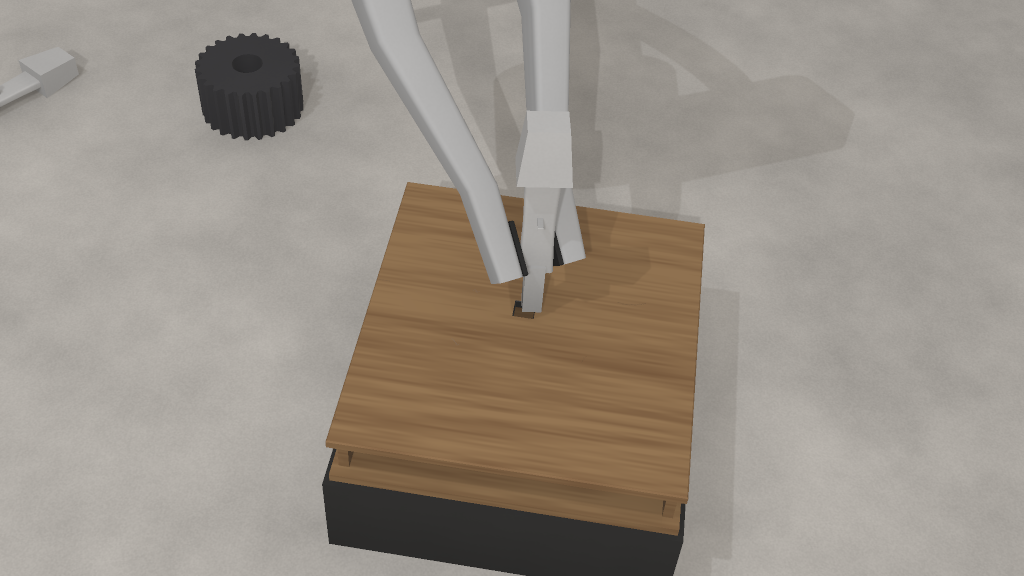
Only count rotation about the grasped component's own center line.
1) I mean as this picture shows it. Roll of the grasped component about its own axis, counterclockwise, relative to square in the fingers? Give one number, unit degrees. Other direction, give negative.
-22.9
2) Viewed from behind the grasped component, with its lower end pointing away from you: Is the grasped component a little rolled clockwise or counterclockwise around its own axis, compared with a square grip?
clockwise
